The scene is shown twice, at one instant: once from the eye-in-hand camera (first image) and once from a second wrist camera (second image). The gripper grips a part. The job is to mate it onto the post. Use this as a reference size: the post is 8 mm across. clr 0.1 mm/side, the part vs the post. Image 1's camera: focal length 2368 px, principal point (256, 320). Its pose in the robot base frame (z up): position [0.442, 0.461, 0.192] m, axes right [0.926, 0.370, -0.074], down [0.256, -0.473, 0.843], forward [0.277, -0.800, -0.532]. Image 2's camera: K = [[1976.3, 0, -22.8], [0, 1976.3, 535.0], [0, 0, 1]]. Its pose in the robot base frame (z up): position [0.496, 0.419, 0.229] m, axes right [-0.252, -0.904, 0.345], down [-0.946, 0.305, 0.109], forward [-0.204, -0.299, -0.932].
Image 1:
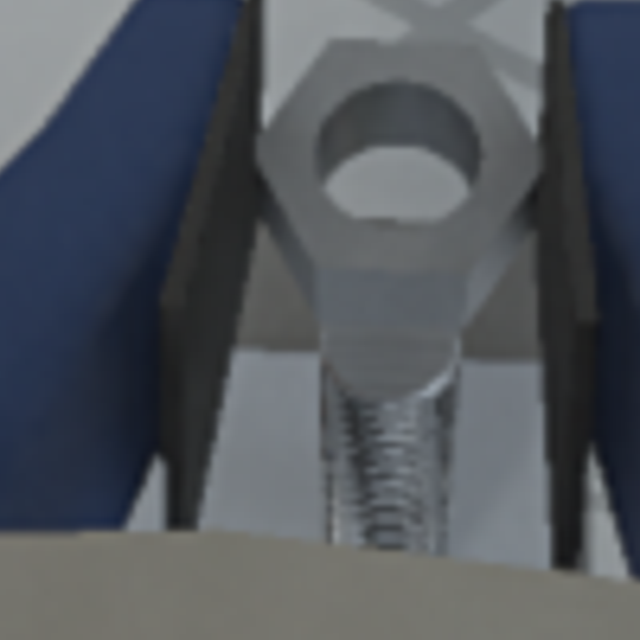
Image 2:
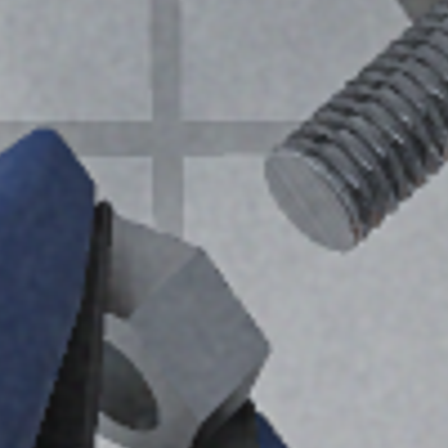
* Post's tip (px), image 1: (389, 341)
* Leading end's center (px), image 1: (396, 215)
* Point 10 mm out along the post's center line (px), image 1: (392, 239)
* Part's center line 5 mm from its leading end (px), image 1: (397, 170)
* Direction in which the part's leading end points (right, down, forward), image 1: [0.04, 0.41, 0.91]
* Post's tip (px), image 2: (308, 204)
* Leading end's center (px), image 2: (179, 306)
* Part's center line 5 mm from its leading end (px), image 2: (125, 359)
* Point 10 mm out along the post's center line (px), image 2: (190, 310)
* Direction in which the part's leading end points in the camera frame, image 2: [0.67, -0.67, 0.32]
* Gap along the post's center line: 9.8 mm
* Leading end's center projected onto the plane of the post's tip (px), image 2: (293, 203)
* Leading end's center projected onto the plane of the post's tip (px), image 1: (394, 316)
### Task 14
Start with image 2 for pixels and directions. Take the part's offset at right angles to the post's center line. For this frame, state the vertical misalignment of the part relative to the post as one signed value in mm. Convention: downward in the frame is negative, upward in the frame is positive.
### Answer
+0.6 mm
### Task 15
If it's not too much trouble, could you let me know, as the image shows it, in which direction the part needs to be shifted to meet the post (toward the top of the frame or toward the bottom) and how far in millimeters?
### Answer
Toward the bottom of the frame, 0.6 mm
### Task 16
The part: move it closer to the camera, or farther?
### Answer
Closer
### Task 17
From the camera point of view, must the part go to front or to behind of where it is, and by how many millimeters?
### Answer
To front, 1.5 mm
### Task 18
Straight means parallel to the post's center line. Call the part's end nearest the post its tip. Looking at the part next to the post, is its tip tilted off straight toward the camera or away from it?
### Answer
Its tip is tilted off away from the camera.
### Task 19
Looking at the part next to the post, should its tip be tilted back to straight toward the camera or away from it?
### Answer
Its tip should be tilted back toward the camera.
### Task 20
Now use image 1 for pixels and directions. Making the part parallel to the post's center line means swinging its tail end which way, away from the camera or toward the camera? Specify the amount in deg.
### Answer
Away, 8°
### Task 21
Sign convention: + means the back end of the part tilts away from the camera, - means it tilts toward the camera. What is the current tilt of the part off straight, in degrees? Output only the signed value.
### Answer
-8
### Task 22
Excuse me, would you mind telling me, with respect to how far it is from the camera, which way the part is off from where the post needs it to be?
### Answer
Too far from the camera
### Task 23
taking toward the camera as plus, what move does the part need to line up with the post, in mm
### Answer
+1.7 mm
